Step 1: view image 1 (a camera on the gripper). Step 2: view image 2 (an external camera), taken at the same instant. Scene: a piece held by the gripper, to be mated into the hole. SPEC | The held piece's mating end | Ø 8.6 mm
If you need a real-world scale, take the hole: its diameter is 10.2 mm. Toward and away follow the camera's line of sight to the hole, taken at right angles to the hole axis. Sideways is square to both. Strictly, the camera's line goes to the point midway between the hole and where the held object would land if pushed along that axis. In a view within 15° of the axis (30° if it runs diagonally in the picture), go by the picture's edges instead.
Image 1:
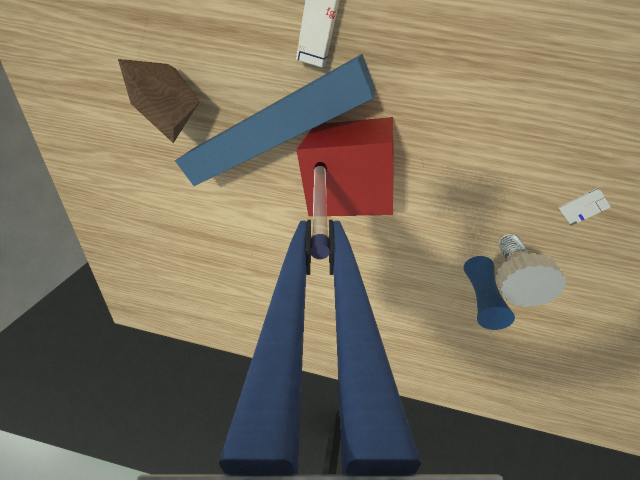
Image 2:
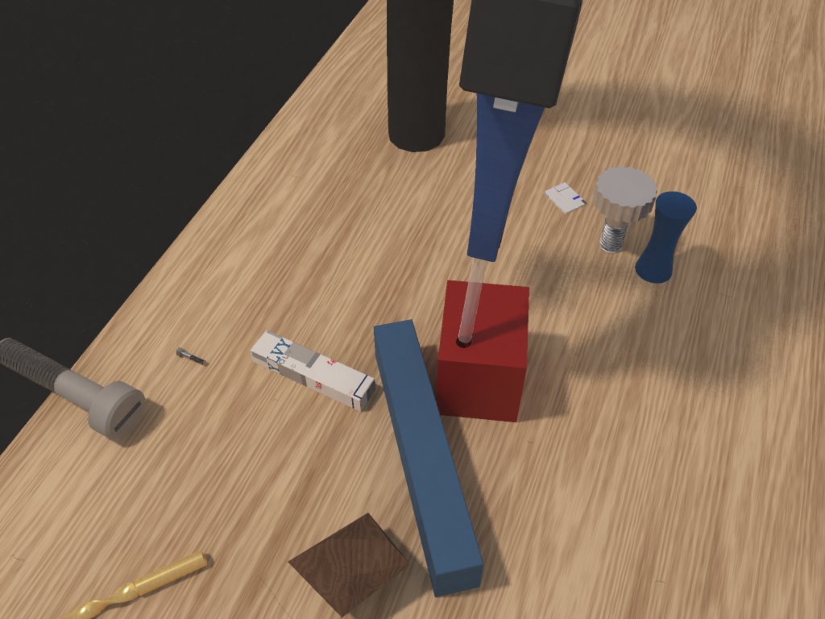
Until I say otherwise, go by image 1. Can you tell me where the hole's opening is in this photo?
[320, 168]
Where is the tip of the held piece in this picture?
[319, 170]
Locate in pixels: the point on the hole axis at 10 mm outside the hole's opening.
[318, 173]
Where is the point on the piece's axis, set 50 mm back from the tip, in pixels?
[319, 206]
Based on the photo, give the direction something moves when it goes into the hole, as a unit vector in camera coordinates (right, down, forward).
[0.19, -0.57, 0.80]
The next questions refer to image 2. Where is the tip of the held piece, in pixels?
[464, 338]
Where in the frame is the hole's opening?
[463, 341]
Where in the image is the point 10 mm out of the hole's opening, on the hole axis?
[464, 332]
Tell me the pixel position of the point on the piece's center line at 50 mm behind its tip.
[476, 280]
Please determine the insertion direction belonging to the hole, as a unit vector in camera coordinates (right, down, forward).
[0.00, 0.63, 0.78]
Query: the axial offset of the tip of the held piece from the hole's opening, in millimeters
3.4 mm
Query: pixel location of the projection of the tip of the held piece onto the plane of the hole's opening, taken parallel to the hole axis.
[464, 341]
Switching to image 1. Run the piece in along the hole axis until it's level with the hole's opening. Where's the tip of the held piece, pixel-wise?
[320, 168]
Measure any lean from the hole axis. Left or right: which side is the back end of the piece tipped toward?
Right
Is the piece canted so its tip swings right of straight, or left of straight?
Left
